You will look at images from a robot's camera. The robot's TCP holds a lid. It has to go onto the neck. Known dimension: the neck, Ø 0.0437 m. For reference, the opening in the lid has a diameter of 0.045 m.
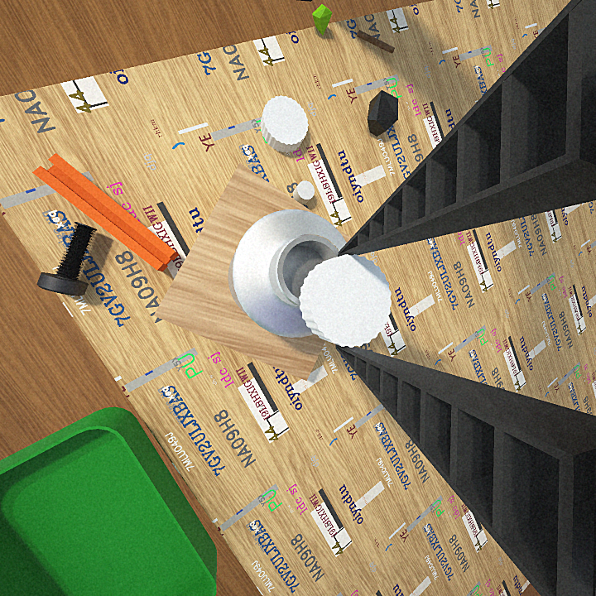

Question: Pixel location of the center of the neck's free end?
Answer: (312, 271)
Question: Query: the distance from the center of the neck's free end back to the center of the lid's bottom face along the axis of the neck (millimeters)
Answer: 2.0 mm
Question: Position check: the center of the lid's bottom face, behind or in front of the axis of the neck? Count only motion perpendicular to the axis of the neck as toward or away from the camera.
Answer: behind
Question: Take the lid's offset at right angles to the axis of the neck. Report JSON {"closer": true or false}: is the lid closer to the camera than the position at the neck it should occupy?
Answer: {"closer": false}
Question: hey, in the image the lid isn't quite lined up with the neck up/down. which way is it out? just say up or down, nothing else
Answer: down
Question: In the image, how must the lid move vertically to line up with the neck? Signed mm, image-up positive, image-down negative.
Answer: +17.3 mm
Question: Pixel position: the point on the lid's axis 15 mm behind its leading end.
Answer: (351, 300)
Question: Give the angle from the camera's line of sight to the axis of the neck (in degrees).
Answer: 22°
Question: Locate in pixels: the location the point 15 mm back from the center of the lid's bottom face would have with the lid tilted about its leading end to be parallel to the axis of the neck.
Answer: (351, 301)
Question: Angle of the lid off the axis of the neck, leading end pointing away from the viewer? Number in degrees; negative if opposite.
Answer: -1
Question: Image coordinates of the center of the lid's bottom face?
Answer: (338, 300)
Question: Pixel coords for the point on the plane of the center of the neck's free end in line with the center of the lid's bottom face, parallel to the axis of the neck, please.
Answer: (336, 300)
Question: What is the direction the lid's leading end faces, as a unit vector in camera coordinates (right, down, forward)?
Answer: [-0.33, 0.00, 0.94]
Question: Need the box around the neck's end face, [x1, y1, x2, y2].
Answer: [277, 235, 344, 307]
